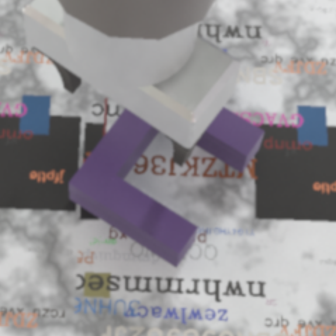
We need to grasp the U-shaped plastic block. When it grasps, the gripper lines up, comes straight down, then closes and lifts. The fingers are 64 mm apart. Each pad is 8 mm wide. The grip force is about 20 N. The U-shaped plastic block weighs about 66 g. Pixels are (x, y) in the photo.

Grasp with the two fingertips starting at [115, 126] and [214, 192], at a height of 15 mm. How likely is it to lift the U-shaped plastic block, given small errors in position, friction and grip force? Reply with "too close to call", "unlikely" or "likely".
too close to call
